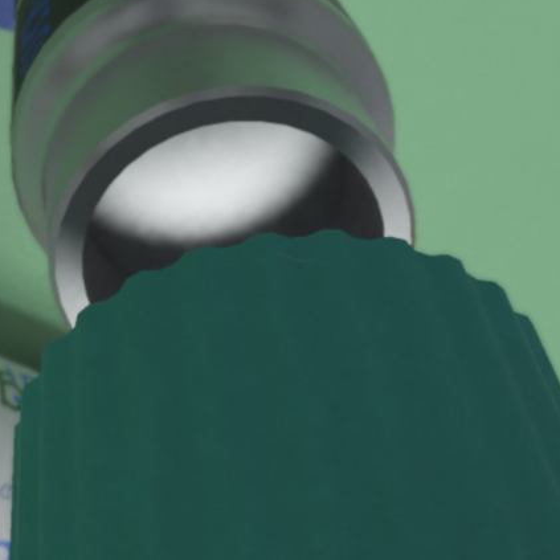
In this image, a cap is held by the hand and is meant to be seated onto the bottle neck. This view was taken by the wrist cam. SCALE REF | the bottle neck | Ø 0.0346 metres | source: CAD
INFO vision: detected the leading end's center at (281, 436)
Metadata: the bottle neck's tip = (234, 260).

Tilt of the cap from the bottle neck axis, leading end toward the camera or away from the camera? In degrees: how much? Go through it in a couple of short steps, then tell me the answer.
If it were straight, the cap would be seen about 42° from end-on
It's seen about 50° from end-on
Its rear end leans 50 - 42 = 8° away from the camera, so its leading end points toward the camera
Answer: Toward, 8°
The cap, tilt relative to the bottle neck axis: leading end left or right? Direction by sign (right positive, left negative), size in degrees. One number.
+4
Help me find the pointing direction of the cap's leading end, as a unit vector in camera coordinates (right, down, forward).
[-0.06, -0.62, 0.78]
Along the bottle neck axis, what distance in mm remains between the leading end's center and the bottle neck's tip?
24.5 mm
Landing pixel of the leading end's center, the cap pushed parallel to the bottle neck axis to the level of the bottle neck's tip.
(232, 263)
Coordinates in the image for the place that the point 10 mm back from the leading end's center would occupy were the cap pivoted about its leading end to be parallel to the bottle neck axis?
(309, 533)
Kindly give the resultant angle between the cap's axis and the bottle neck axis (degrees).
9°
